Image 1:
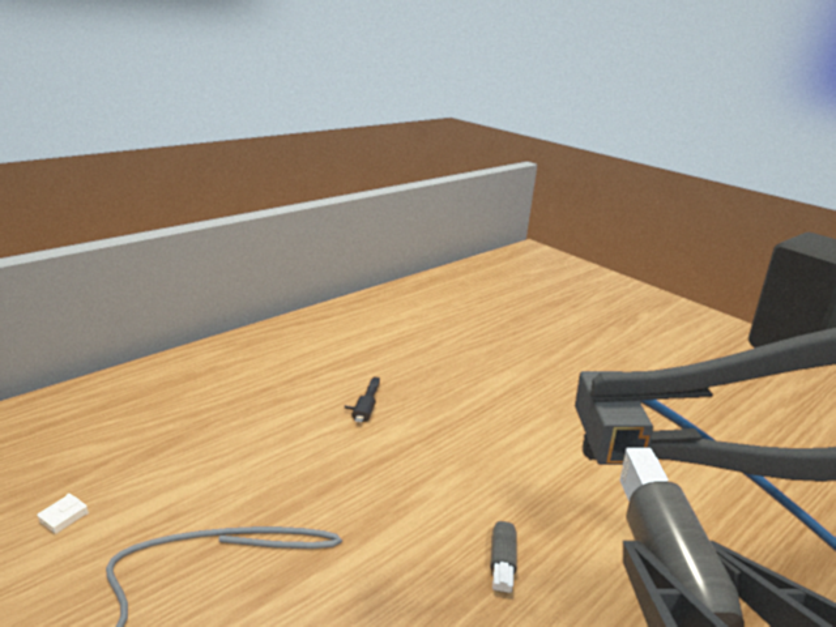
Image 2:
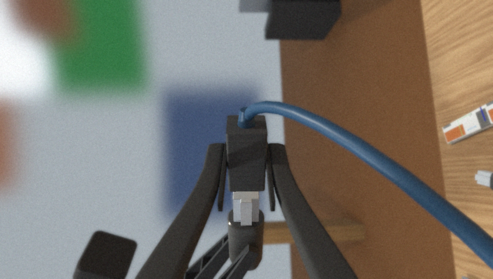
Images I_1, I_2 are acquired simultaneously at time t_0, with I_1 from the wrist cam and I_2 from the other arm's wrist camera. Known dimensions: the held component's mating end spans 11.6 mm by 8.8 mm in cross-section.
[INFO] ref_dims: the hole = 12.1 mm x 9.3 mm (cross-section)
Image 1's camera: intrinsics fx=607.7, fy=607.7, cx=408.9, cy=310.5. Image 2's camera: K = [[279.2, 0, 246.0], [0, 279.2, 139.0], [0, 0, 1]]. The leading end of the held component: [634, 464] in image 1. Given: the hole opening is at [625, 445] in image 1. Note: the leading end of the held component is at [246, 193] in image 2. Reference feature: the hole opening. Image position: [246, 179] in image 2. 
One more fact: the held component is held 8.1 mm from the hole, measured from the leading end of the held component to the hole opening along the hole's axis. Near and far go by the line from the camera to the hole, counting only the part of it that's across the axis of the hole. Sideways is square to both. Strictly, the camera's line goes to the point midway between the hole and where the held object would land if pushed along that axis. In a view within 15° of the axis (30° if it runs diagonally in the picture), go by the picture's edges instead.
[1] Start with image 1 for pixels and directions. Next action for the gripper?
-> It's lined up and straight, so push it straight in.
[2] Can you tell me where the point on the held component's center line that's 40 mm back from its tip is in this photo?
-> [693, 589]
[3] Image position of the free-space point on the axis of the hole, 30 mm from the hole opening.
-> [663, 526]
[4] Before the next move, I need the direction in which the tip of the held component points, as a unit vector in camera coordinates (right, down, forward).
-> [0.00, -0.47, 0.88]
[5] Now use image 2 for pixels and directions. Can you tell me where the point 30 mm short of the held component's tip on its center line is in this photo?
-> [245, 237]
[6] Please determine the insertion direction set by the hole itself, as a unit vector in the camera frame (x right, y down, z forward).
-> [0.00, -0.84, -0.54]
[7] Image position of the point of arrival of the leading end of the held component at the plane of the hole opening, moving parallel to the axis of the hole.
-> [246, 179]
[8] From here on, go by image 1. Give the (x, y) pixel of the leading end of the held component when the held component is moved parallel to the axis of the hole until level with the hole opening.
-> [625, 444]
